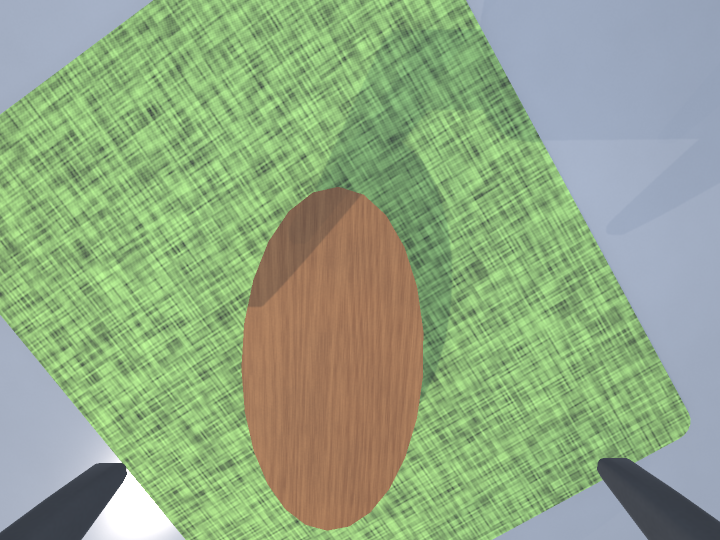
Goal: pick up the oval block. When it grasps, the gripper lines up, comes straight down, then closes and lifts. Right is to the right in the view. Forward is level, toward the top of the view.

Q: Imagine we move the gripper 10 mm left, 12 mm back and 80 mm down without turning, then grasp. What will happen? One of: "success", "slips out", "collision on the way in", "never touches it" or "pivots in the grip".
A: success

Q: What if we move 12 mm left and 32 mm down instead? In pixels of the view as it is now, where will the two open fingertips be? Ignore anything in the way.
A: [148, 400] and [495, 396]

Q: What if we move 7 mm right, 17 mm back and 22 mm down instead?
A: [199, 472] and [569, 468]

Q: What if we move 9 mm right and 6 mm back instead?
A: [166, 495] and [631, 491]

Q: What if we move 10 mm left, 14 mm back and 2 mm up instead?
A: [83, 530] and [549, 526]

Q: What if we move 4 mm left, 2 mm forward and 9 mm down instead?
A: [131, 441] and [563, 437]

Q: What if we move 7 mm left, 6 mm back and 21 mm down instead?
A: [147, 440] and [524, 436]

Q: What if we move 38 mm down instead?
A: [196, 390] and [526, 387]

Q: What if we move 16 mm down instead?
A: [162, 429] and [560, 425]
